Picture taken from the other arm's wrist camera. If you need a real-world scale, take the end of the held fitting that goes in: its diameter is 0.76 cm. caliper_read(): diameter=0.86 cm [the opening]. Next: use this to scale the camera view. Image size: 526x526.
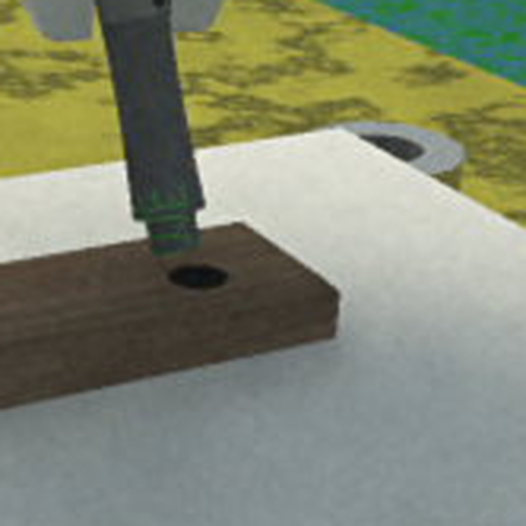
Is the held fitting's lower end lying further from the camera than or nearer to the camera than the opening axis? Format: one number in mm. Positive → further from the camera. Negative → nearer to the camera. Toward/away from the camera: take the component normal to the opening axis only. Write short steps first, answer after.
Leading end at (175, 248), opening at (198, 276)
Gap along the axis ≈ 3.6 mm
Pushed straight in, it lands at (175, 271)
Its miss has a component of 4.5 px further from the camera
Scale that way ≈ 2.73 px/mm
Offset = 4.5 / 2.73 = 1.6 mm
Answer: 1.6
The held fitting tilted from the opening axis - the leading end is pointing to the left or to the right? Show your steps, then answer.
Leading end at (175, 248)
30 mm back along its center line: (138, 38)
If it were straight, that would be at (182, 40)
The difference has a component of 45.2 px to the left
At about 7.28 px/mm, that's 45.2 / 7.28 = 6.2 mm
Its upper end leans asin(6.2 / 30) = 12° that way, so its leading end points to the right
Answer: right
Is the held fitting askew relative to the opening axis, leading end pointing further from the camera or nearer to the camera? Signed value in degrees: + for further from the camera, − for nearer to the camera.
-8
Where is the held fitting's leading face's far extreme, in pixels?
(176, 241)
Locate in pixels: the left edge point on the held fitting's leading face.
(150, 252)
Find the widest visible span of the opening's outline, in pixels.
58
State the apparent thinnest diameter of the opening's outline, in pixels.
24
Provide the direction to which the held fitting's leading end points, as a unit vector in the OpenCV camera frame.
[0.18, 0.88, 0.43]
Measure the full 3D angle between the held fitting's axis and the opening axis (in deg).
14
